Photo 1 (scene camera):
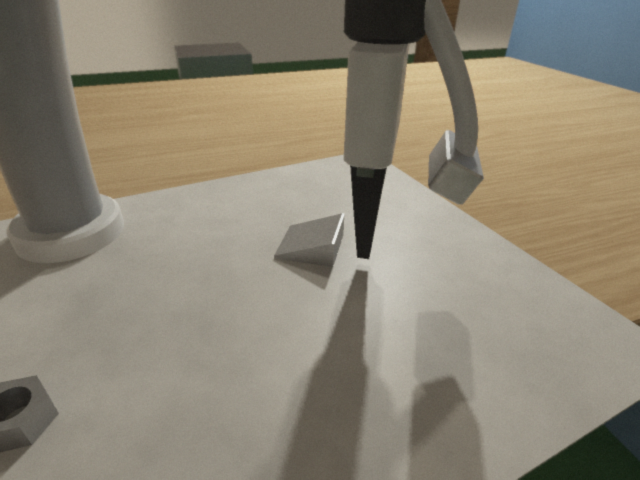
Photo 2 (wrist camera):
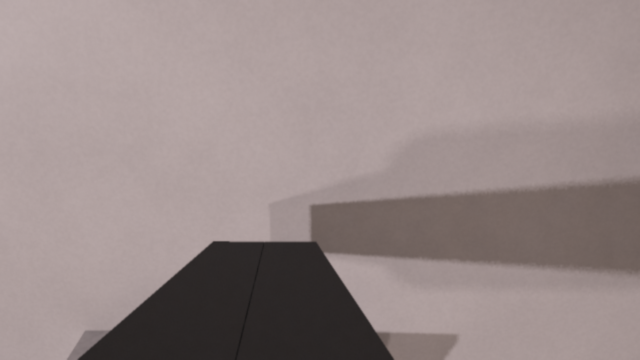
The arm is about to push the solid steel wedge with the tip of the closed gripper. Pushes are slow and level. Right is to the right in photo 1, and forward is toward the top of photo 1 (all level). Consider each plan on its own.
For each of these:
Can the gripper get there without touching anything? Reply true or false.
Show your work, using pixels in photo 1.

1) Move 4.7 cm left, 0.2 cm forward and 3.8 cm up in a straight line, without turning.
Path of the gripper's tip: (364, 254) to (307, 212)
Height above the table: 1.2 cm to 5.0 cm
Nothing is in the way.
Answer: true

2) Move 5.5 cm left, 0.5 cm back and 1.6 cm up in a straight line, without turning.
Path of the gripper's tip: (364, 254) to (297, 240)
Height above the table: 1.2 cm to 2.8 cm
After 2.1 cm, a finger hits the solid steel wedge at (334, 242).
Answer: false

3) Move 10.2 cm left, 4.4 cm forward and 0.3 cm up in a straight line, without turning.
Path of the gripper's tip: (364, 254) to (247, 221)
Height above the table: 1.2 cm to 1.5 cm
After 1.9 cm, a finger hits the solid steel wedge at (333, 243).
Answer: false

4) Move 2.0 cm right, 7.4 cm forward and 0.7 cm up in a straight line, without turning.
Path of the gripper's tip: (364, 254) to (378, 202)
Height above the table: 1.2 cm to 1.9 cm
Nothing is in the way.
Answer: true

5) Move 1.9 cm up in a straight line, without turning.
Path of the gripper's tip: (364, 254) to (365, 235)
Height above the table: 1.2 cm to 3.0 cm
Nothing is in the way.
Answer: true
